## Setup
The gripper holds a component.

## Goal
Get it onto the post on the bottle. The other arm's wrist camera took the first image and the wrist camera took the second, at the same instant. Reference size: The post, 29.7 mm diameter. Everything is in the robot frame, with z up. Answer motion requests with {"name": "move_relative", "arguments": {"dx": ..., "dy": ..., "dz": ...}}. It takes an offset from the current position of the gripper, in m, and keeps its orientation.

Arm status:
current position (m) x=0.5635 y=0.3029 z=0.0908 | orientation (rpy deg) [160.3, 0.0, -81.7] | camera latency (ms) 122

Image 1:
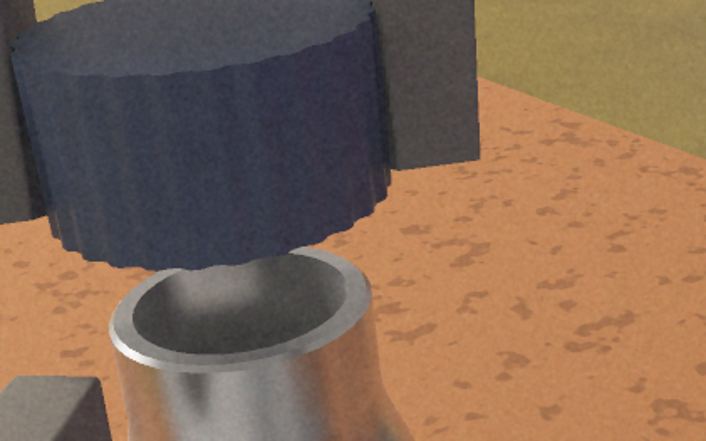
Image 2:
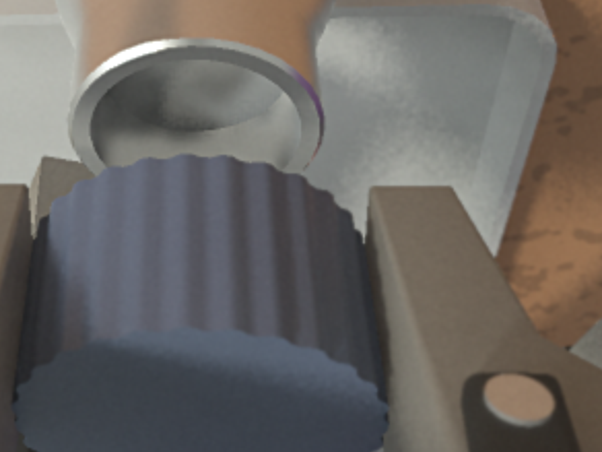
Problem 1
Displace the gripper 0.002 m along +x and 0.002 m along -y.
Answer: {"name": "move_relative", "arguments": {"dx": 0.0020, "dy": -0.0020, "dz": 0.0000}}
